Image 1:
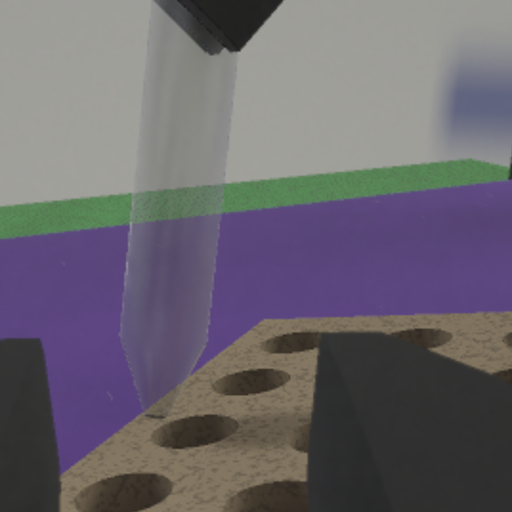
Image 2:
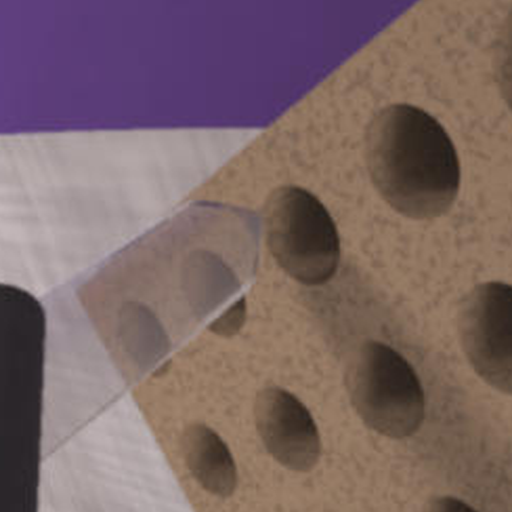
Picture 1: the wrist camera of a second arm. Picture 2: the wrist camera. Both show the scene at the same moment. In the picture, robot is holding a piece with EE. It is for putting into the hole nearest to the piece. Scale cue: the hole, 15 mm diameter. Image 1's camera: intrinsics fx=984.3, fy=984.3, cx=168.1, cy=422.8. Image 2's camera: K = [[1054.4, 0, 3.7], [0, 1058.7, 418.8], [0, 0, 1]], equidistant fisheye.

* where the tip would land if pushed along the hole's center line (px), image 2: (269, 212)
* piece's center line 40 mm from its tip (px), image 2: (95, 336)
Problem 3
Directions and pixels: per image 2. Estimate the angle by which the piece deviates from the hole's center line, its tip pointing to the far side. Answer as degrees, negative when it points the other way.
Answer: 16.8
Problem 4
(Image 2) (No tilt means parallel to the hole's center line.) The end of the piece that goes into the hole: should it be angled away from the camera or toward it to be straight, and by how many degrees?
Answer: Toward the camera, 16.8°
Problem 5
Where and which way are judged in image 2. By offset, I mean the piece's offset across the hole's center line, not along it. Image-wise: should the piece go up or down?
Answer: Down
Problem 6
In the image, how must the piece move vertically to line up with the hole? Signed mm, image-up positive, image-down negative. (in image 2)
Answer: -5 mm
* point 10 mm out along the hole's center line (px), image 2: (251, 259)
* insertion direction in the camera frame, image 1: [0.16, 0.93, 0.34]
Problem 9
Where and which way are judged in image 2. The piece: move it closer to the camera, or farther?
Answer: Closer
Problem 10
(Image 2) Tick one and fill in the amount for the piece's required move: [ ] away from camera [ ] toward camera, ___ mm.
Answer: Toward camera, 4 mm
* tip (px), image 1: (155, 416)
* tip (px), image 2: (251, 220)
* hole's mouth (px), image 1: (194, 431)
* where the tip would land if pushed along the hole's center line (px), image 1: (158, 437)
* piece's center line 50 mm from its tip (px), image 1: (187, 104)
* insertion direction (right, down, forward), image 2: [0.81, -0.41, 0.41]
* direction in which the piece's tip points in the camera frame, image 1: [-0.10, 0.98, 0.17]
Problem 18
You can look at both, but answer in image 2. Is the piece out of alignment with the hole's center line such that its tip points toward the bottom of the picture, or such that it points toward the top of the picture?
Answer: up
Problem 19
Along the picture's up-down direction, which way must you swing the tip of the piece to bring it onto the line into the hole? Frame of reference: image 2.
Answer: Downward
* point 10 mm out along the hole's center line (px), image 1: (185, 374)
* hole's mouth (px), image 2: (299, 235)
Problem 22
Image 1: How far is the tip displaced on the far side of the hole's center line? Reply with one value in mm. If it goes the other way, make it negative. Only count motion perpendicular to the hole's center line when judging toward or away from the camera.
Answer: 0
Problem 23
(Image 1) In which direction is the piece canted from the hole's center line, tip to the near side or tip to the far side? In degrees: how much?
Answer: near side, 9.6 degrees
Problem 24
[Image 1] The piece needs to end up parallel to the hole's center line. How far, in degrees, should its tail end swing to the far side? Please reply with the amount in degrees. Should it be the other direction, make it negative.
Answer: -9.6
